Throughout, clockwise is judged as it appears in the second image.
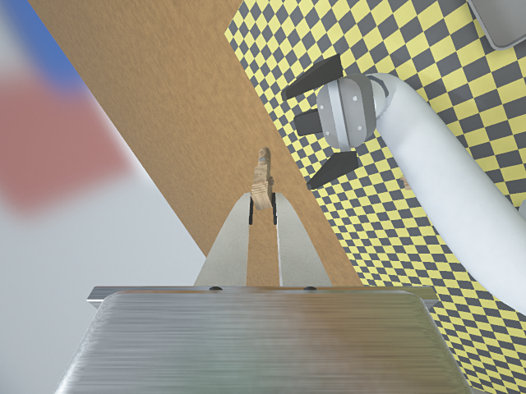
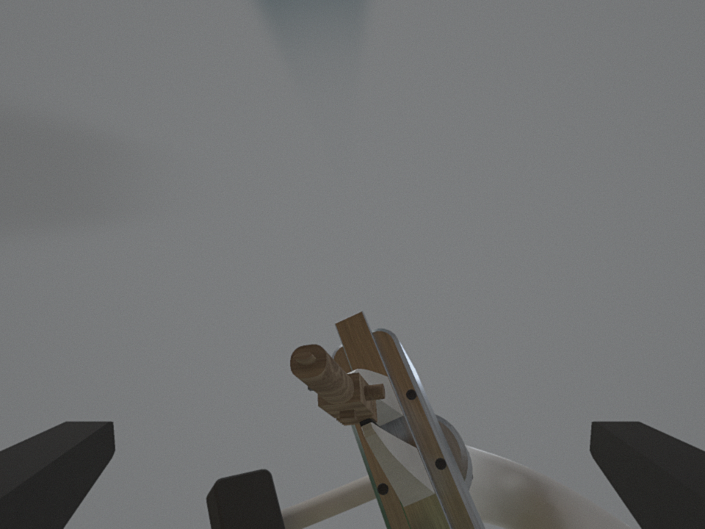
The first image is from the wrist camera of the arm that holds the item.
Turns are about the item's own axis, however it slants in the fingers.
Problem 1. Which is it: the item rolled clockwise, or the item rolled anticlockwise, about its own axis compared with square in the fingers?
Clockwise
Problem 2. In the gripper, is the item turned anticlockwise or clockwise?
Clockwise
